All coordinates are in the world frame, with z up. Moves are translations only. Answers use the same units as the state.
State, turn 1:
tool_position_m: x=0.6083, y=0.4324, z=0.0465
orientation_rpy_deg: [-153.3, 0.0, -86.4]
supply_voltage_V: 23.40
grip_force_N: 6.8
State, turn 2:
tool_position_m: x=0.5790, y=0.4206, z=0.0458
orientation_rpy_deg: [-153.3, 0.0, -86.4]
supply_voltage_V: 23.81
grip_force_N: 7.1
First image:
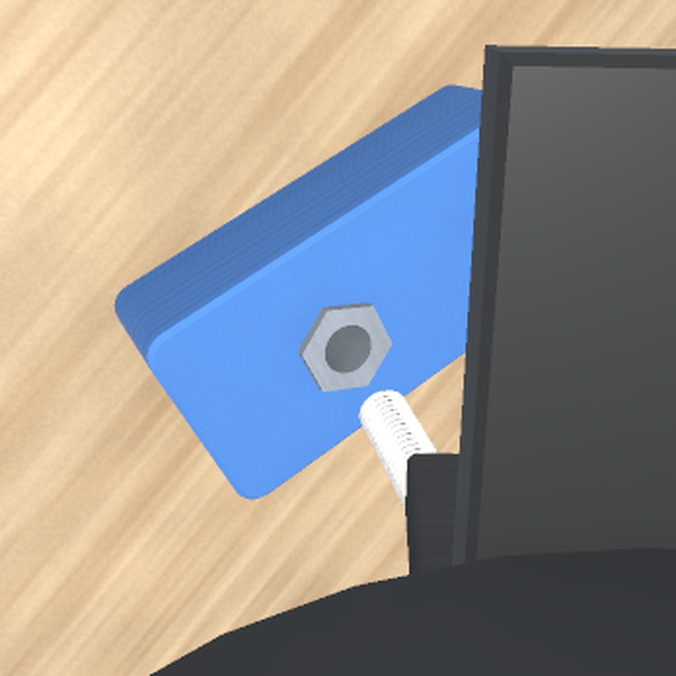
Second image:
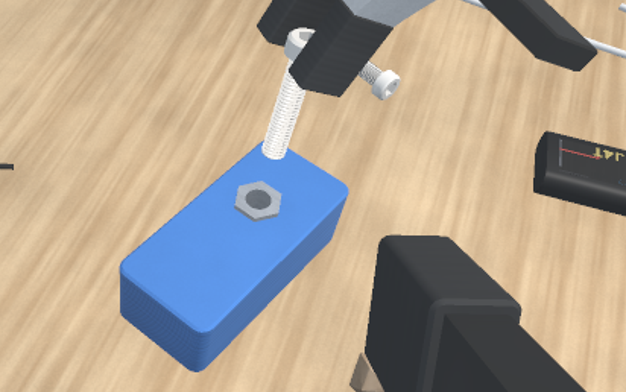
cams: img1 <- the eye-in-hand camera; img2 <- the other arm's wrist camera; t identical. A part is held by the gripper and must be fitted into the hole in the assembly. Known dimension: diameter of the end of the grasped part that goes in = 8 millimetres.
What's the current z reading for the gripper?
0.0458
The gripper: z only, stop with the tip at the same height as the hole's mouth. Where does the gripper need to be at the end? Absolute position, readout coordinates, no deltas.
x=0.5790, y=0.4206, z=0.0263
